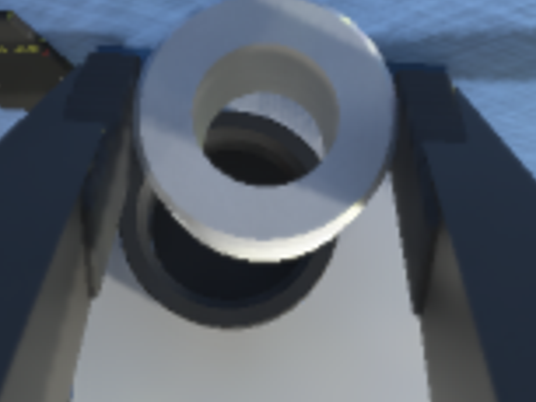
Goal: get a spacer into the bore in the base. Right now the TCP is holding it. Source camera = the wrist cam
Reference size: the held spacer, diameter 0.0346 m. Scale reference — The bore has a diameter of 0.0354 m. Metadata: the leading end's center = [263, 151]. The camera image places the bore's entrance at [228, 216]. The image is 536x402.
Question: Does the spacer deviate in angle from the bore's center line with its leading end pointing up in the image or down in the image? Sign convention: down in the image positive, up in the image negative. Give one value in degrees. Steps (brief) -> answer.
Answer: Leading end at [263, 151]
20 mm back along its center line: [264, 125]
If it were straight, that would be at [265, 117]
The difference has a component of 8.0 px down in the image
At about 7.08 px/mm, that's 8.0 / 7.08 = 1.1 mm
Its back end leans asin(1.1 / 20) = 3° that way, so its leading end points up in the image
Final answer: -3
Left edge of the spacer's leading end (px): [154, 148]
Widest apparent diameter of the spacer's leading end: 218 px
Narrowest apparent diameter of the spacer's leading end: 213 px
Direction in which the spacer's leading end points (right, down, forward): [-0.07, 0.28, 0.96]
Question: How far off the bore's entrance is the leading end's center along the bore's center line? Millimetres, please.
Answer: Hard to tell from nearly end-on: probably 49 to 69 mm. A look from the side would help.
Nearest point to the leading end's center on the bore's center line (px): [219, 164]
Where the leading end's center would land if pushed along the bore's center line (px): [260, 206]
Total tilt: 3 degrees
